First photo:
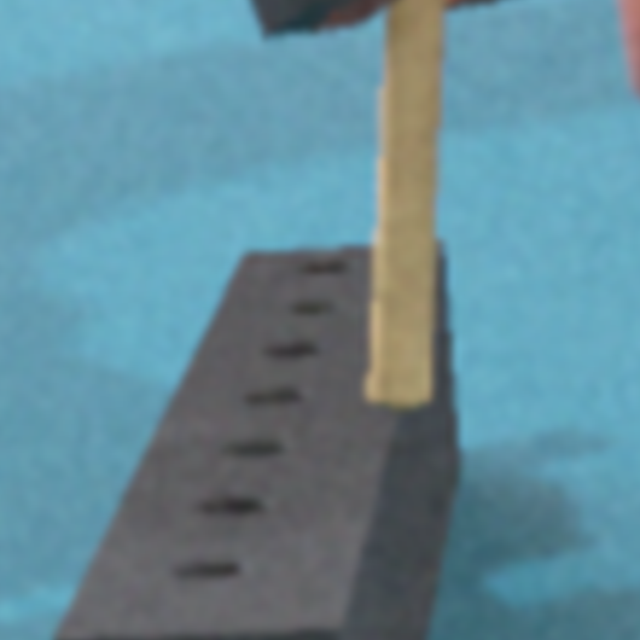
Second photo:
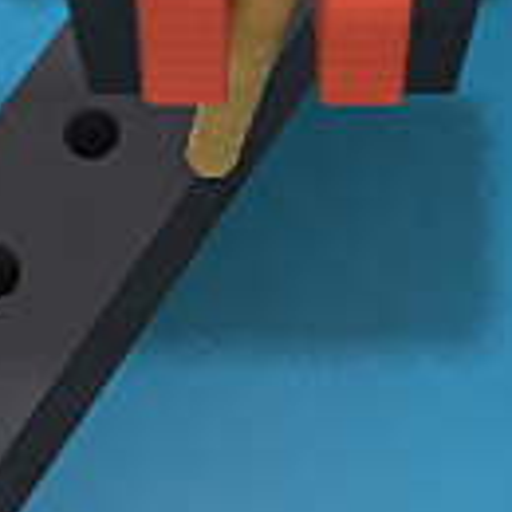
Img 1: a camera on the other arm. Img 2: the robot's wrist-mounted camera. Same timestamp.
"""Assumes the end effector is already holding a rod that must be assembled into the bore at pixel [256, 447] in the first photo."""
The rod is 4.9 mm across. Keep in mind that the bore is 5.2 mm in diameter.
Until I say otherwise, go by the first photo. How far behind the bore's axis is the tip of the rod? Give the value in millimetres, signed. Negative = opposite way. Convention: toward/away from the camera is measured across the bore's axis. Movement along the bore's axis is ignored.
2.7
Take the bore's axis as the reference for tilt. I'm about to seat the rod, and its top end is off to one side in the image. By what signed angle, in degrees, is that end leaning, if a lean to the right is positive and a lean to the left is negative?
7°
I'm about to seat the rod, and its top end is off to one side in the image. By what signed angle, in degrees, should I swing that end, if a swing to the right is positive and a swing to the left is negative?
-7°
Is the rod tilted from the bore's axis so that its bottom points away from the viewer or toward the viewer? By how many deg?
toward, 3°
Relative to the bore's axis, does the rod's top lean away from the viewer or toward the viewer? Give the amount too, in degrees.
away, 3°
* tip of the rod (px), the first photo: [399, 404]
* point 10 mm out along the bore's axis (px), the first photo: [246, 330]
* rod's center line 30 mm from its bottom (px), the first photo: [414, 43]
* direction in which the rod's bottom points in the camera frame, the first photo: [-0.02, 0.98, 0.18]
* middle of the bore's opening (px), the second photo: [92, 133]
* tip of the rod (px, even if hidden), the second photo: [211, 156]
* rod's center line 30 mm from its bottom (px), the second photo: [251, 32]
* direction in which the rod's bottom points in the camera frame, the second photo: [-0.13, 0.30, 0.95]
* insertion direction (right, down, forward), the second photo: [0.00, 0.31, 0.95]
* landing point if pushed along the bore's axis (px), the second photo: [212, 162]
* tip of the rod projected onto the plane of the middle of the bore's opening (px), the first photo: [401, 428]
